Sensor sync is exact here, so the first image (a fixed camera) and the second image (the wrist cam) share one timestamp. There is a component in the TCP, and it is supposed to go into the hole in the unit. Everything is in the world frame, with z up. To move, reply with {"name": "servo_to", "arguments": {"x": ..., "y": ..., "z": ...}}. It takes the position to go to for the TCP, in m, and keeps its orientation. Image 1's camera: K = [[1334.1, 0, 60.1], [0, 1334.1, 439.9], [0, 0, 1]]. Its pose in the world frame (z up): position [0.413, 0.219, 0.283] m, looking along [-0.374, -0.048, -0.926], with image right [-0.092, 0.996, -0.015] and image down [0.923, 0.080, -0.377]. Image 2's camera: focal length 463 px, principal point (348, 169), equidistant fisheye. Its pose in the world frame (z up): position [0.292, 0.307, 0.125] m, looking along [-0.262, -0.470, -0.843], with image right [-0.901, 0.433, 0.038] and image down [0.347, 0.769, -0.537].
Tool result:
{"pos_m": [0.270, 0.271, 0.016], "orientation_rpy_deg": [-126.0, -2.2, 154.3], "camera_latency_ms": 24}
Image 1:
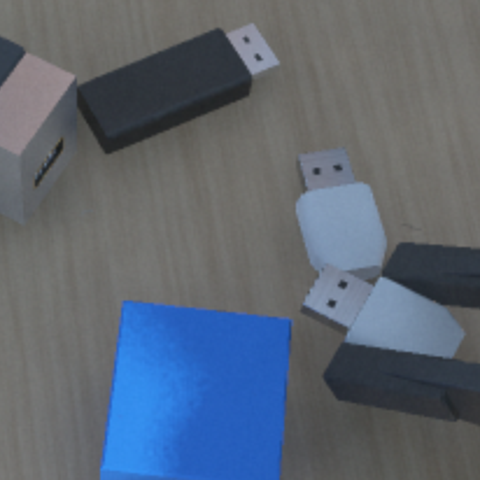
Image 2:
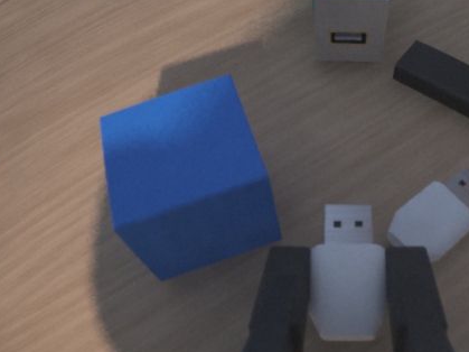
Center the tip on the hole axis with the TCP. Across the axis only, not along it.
{"name": "servo_to", "arguments": {"x": 0.270, "y": 0.271, "z": 0.012}}
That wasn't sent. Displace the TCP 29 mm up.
{"name": "servo_to", "arguments": {"x": 0.270, "y": 0.271, "z": 0.045}}
